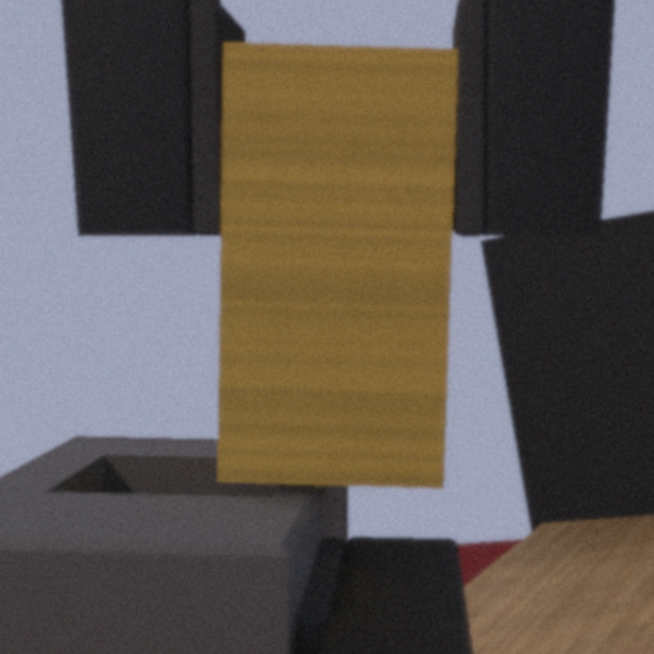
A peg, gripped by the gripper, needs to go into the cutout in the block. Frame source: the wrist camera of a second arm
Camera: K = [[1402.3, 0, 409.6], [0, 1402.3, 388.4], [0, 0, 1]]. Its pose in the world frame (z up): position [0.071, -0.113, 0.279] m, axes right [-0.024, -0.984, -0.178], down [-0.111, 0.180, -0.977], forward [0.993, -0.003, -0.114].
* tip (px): (337, 465)
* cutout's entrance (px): (182, 474)
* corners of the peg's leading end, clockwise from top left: (245, 446), (440, 452), (443, 488), (217, 481)
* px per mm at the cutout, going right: 11.0
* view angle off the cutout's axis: 80 degrees
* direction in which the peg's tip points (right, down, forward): [-0.03, 0.99, 0.12]
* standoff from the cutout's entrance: 1.0 mm
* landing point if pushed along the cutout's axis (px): (337, 476)
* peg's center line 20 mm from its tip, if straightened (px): (339, 247)
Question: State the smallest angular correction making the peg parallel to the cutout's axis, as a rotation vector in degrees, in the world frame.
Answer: [-1, 0, 0]
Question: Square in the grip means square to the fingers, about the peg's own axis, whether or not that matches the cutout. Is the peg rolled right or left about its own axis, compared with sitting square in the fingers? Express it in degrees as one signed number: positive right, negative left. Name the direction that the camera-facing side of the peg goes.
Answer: 0
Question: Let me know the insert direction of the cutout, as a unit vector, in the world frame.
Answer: [0.01, 0.19, -0.98]
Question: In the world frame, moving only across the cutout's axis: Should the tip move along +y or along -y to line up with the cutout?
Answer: +y
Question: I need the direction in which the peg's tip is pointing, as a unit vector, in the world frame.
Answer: [0.01, 0.21, -0.98]
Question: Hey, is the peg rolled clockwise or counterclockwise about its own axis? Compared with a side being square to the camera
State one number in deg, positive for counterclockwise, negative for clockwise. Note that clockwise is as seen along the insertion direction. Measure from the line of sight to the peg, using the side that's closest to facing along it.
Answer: -3
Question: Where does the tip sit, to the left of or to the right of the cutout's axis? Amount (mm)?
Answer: 14.2 mm right
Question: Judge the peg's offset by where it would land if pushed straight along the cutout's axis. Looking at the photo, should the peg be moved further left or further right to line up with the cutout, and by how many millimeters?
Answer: Further left, 14.2 mm
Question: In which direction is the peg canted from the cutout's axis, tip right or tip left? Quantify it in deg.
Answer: 1 degree left
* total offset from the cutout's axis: 14.3 mm
